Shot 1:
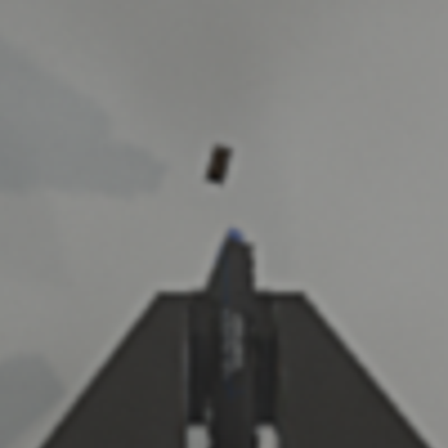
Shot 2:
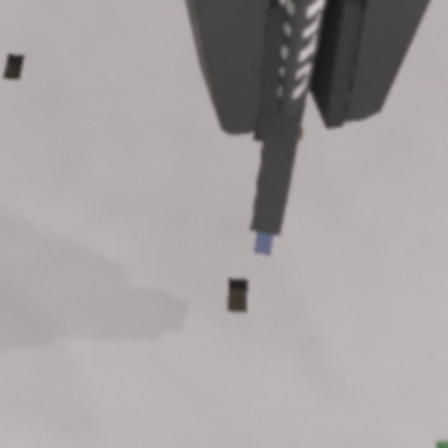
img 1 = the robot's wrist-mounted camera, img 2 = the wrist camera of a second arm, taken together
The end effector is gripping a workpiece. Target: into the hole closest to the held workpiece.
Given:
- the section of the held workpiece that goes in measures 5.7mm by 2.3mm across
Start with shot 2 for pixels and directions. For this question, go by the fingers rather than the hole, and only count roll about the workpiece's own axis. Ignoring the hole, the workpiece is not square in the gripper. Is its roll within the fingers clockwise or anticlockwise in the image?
Clockwise
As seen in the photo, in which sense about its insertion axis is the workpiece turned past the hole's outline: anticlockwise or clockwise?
clockwise
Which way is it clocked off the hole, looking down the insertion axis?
Clockwise
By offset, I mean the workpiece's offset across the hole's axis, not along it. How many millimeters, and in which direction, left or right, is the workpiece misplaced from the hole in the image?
2.7 mm, right
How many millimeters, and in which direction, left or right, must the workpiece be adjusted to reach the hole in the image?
2.7 mm, left
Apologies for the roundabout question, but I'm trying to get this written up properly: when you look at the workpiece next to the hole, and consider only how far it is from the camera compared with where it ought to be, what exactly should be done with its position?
Move it farther from the camera
